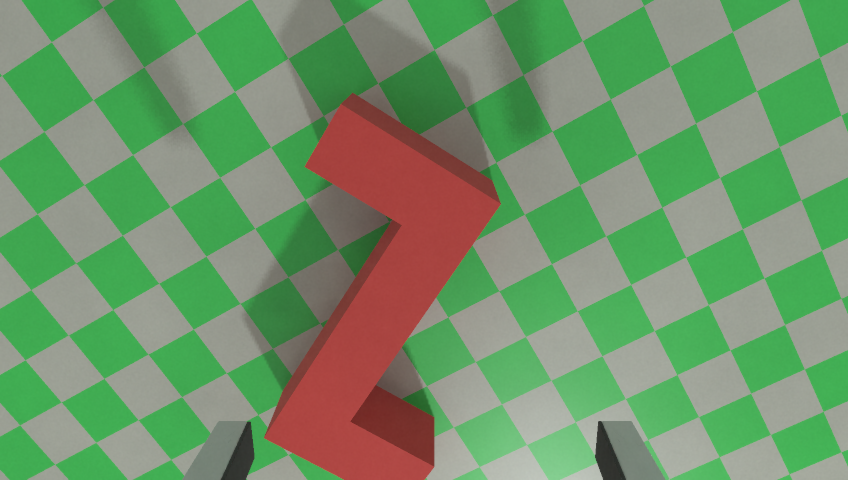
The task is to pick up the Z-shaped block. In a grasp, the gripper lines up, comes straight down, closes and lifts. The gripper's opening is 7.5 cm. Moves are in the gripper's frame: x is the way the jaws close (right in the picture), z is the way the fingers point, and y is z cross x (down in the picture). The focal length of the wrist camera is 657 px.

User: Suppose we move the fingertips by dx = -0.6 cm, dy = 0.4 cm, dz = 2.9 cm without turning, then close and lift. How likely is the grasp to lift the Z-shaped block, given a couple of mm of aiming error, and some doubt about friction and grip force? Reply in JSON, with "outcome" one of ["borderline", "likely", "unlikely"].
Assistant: {"outcome": "borderline"}
